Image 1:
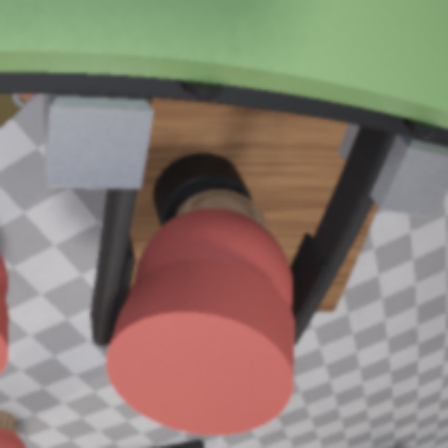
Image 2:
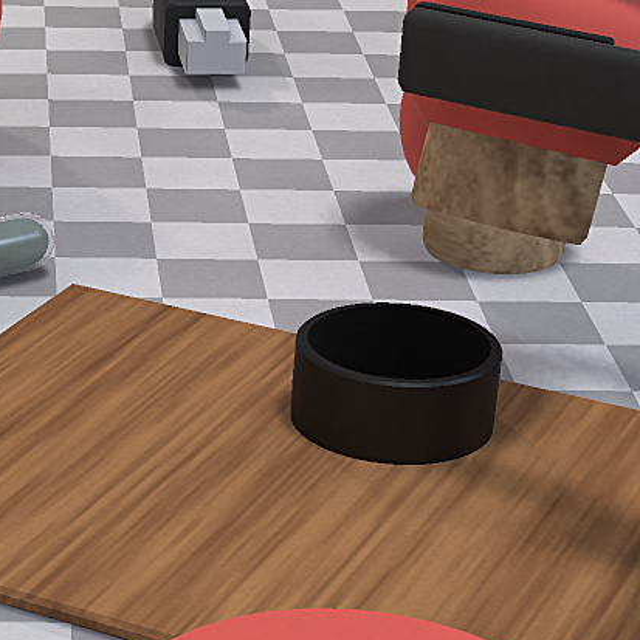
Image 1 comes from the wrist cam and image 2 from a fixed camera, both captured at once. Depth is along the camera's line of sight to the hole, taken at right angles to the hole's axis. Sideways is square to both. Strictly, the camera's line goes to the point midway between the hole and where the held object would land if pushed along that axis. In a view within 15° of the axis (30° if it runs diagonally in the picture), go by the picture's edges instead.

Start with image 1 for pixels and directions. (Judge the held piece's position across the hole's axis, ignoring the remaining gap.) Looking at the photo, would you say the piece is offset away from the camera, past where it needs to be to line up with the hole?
No
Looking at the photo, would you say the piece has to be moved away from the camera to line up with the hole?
Yes
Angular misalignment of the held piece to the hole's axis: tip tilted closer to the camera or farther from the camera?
Farther
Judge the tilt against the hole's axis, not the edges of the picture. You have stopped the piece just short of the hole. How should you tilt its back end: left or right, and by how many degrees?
Right, 17°
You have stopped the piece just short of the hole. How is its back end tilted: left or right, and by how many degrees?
Left, 17°
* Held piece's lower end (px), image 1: (221, 228)
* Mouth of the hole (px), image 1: (207, 216)
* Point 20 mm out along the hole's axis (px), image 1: (226, 266)
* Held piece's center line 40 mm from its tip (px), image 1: (203, 353)
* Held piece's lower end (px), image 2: (496, 224)
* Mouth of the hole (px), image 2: (398, 341)
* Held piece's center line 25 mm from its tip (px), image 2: (548, 28)
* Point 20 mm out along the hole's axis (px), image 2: (413, 198)
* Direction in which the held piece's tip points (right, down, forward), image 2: [-0.22, 0.95, 0.21]
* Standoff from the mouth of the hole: 17.8 mm
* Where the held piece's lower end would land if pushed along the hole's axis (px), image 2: (481, 351)
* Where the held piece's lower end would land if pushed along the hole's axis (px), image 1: (203, 185)
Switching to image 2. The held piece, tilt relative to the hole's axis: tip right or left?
Left
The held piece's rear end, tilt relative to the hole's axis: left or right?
Right
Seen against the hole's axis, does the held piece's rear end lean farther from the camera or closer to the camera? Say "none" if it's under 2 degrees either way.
Farther
